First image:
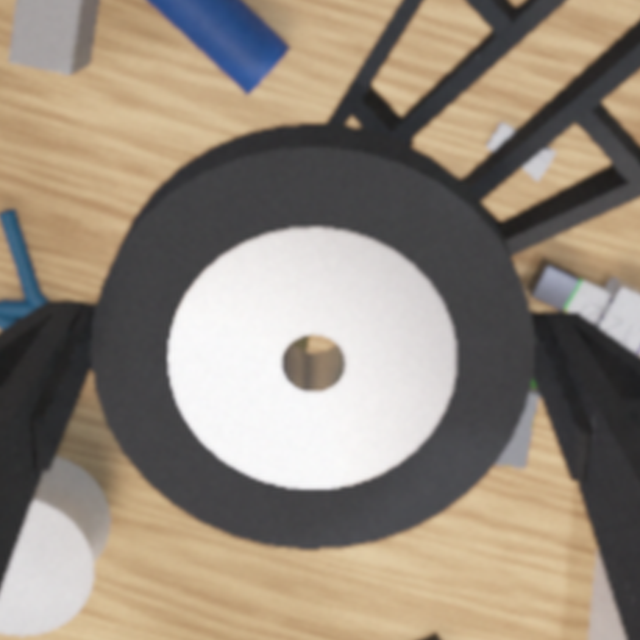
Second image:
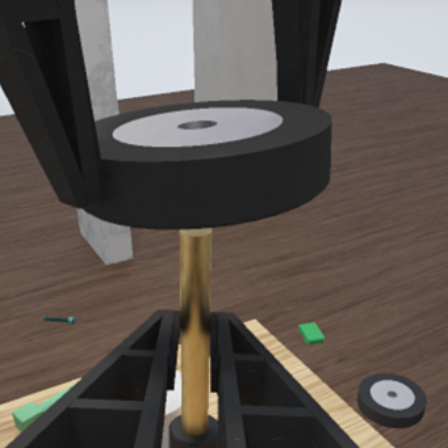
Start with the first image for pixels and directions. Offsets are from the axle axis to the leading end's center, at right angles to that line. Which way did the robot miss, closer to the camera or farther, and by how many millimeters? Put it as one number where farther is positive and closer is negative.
-8.1 mm
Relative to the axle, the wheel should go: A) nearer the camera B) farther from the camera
B
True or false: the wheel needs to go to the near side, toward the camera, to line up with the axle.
False
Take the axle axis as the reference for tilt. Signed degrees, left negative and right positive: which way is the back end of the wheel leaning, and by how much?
+5.2°
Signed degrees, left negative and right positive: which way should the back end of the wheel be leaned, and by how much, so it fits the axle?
-5.2°
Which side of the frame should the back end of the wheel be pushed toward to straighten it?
Left
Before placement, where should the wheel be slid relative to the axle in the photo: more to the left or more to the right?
It should be slid more to the left.
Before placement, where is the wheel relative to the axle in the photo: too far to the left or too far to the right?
It's too far to the right.
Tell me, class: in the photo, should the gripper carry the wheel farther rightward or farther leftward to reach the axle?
It should carry it farther leftward.
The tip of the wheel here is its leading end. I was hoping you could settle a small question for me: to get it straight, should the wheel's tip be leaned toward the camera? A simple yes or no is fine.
No
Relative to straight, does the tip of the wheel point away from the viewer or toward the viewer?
toward
